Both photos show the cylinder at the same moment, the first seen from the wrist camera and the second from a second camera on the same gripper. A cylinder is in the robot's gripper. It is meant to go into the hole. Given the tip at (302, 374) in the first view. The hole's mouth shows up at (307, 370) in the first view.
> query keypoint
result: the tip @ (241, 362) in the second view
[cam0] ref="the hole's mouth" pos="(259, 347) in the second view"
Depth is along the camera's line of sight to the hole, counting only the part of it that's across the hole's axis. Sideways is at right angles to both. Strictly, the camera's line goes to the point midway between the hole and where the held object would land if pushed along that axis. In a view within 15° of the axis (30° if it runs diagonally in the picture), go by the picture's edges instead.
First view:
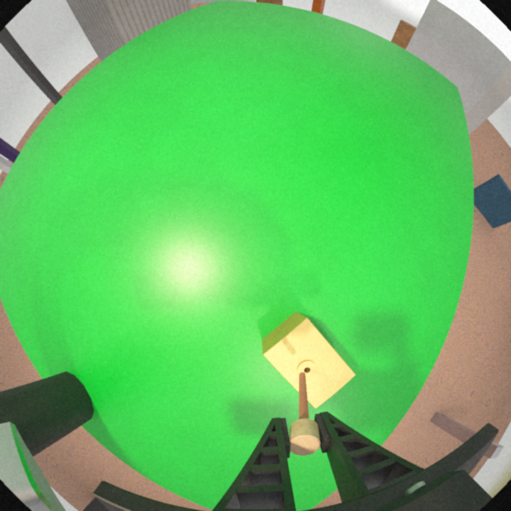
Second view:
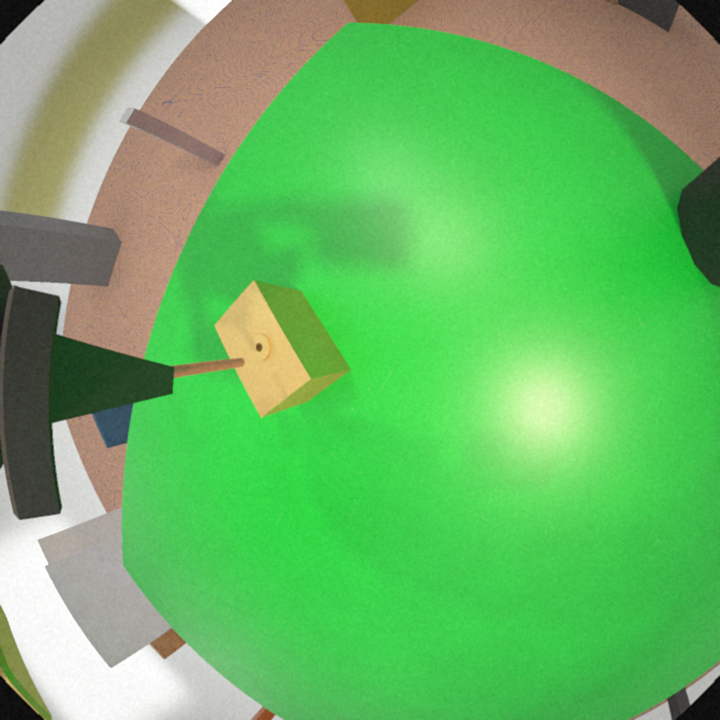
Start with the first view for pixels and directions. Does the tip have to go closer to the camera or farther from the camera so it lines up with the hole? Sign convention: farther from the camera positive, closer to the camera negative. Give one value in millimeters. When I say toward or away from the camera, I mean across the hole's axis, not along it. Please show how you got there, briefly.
The first view: tip at (302, 374), hole at (307, 370)
The second view: tip at (241, 362), hole at (259, 347)
Let g be the gap along the axis, d the offset away from the first view's camera, and s the offset to the right in the first view
s ≈ -4.3 mm
In the first view it looks 0.9 mm out along the axis: 0.42 g + 0.91 d + 0.03 s = 0.9
In the second view it looks 8.4 mm out along the axis: 0.66 g + 0.29 d + 0.69 s = 8.4
Solving: g = 21.0 mm, d = -8.6 mm
So: 8.6
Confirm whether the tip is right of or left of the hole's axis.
left
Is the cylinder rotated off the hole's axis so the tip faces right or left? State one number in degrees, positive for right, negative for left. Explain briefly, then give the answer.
Tip at (302, 374)
50 mm back along its center line: (304, 422)
If it were straight, that would be at (326, 418)
The difference has a component of 20.8 px left
At about 2.62 px/mm, that's 20.8 / 2.62 = 7.9 mm
Its tail end leans asin(7.9 / 50) = 9° that way, so its tip points right
So: 9
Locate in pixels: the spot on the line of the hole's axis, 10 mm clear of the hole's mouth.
(310, 375)
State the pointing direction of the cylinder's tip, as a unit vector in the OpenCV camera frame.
[0.19, 0.16, 0.97]
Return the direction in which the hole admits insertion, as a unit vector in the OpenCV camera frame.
[0.01, 0.17, 0.98]
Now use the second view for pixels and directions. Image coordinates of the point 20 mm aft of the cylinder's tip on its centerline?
(212, 366)
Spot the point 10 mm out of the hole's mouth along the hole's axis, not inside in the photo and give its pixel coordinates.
(245, 347)
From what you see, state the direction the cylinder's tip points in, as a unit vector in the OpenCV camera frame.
[0.21, -0.07, 0.98]
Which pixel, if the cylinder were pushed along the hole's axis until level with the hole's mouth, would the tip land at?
(270, 359)
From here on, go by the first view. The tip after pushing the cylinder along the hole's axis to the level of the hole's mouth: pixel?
(296, 363)
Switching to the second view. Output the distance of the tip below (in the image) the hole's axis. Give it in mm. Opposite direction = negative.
6.5
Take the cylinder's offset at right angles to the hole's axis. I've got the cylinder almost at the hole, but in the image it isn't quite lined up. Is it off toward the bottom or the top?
bottom
